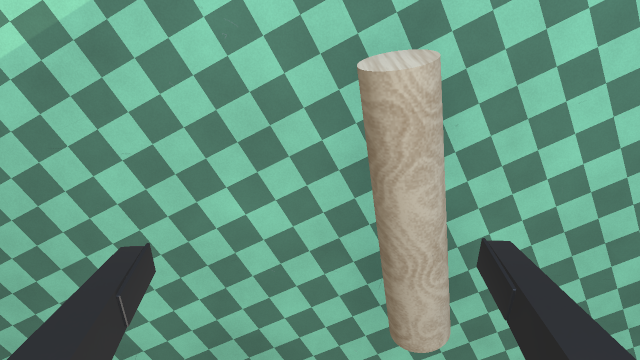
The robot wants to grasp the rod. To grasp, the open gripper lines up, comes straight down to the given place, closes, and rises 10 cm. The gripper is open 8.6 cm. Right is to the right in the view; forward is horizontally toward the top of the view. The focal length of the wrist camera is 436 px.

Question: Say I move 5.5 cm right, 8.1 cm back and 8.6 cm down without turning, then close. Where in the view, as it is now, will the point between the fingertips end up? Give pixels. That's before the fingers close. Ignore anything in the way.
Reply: (420, 279)

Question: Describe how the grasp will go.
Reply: It slips out of the fingers as they lift.

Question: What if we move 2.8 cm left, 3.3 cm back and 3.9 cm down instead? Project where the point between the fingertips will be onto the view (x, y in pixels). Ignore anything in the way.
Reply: (242, 264)

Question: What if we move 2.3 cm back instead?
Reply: (316, 318)
